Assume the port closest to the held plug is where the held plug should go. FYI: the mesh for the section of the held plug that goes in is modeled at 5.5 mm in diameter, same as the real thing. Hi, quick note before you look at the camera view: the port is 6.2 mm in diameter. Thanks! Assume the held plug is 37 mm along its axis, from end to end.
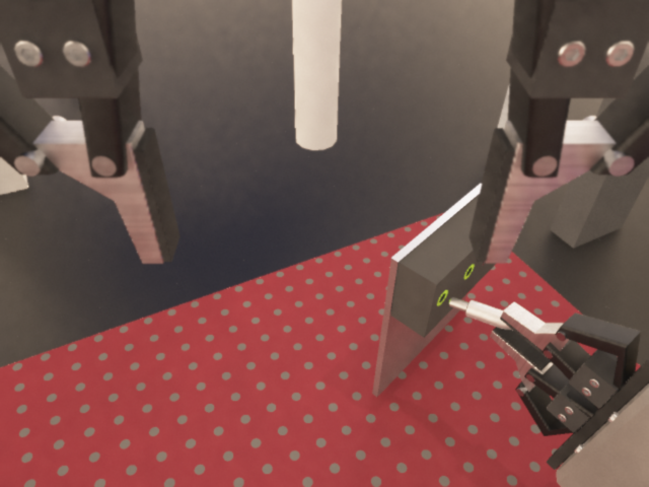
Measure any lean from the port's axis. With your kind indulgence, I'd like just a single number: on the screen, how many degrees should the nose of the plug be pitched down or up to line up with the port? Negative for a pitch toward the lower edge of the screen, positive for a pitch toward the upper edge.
+12°
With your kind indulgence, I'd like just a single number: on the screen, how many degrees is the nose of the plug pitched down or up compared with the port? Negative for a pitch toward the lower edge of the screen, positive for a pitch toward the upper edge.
-12°
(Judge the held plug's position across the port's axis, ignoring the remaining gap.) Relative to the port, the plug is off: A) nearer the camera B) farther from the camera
B
